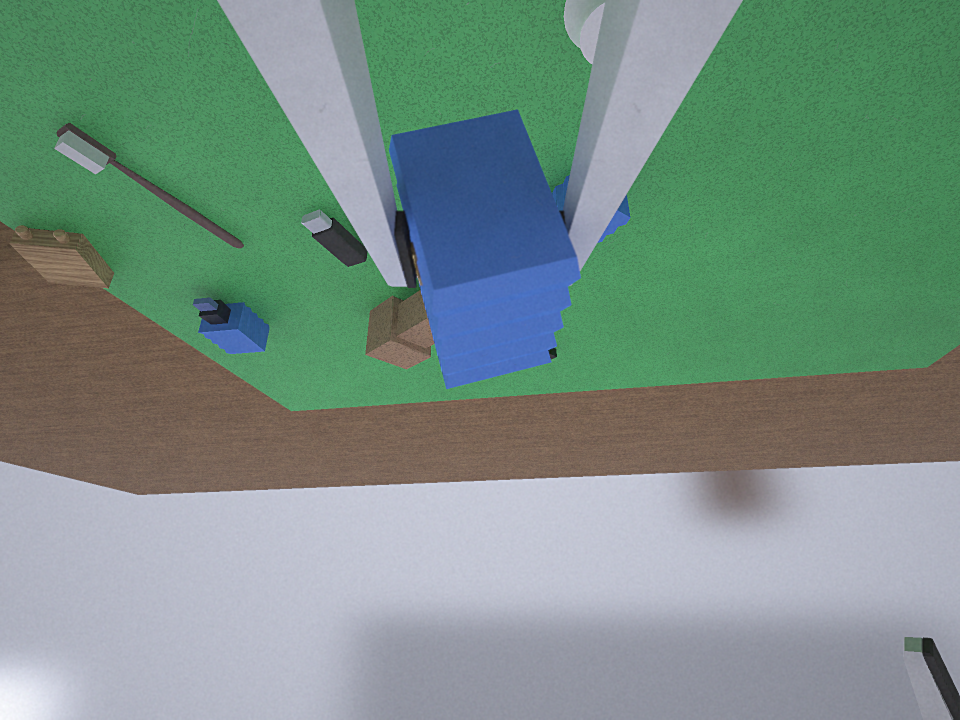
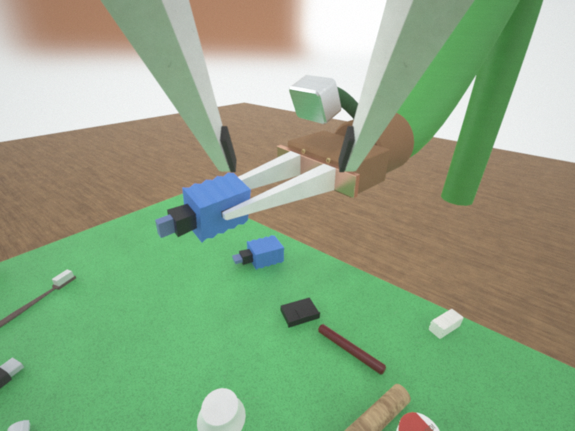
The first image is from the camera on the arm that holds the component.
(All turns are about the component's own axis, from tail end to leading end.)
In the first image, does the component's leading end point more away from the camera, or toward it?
away
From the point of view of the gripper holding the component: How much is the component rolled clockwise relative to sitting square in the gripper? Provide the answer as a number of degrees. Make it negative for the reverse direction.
-15.2
